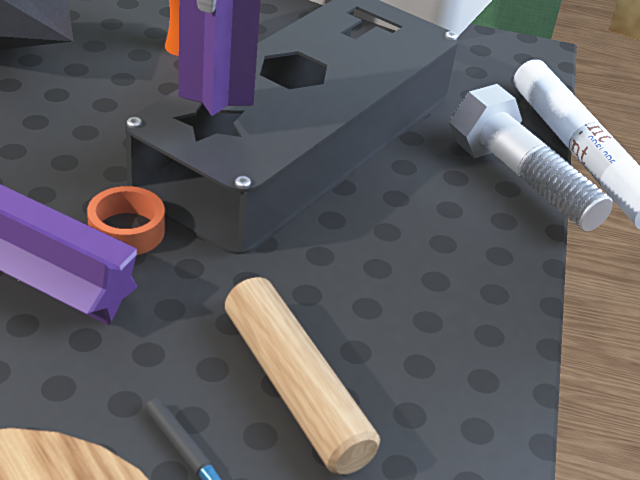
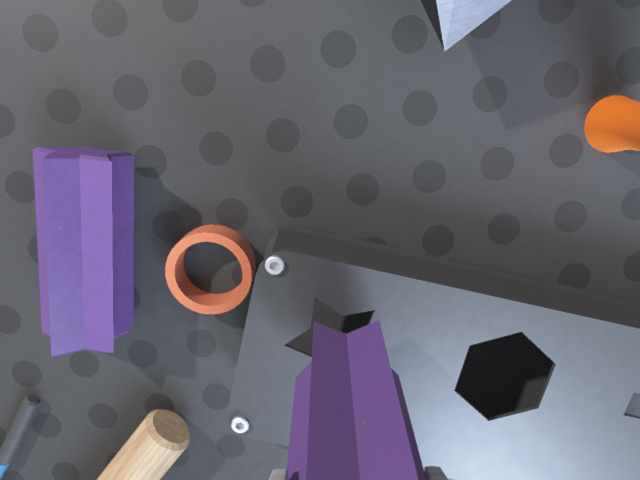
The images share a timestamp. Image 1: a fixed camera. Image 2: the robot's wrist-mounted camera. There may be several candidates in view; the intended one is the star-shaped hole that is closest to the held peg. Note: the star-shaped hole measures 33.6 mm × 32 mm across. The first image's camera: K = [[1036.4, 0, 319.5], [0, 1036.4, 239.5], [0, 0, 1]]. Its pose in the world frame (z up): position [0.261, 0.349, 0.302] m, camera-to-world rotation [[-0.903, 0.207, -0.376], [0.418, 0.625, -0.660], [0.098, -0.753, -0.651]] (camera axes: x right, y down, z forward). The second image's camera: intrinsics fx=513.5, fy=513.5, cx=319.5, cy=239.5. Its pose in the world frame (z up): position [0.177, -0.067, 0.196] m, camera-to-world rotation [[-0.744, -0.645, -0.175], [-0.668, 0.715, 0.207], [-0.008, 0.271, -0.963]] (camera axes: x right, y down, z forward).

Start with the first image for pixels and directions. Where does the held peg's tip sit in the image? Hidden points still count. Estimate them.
(217, 96)
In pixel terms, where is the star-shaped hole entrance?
(211, 121)
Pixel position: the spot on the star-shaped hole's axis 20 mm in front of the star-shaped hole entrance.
(213, 82)
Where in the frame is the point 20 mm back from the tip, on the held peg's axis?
(219, 57)
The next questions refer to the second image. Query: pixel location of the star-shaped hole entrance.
(335, 341)
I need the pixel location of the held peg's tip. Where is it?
(346, 359)
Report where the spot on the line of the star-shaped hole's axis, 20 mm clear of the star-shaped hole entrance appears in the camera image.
(336, 371)
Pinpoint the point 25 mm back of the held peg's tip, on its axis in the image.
(350, 404)
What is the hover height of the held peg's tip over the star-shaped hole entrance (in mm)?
11.3 mm
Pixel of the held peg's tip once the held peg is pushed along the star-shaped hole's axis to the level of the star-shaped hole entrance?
(345, 343)
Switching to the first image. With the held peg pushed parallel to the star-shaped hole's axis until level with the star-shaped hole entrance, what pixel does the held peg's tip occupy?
(216, 117)
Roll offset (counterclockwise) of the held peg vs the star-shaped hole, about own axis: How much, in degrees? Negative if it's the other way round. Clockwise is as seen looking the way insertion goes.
14
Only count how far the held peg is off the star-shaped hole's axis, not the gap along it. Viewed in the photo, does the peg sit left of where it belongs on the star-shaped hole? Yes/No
No
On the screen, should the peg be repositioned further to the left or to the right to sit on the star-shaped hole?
It should be repositioned further to the left.
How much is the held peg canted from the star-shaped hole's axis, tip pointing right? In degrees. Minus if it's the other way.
0
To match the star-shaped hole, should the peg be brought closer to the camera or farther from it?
Closer
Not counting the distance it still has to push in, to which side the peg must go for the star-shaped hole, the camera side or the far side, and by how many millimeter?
To the camera side, 2.8 mm.
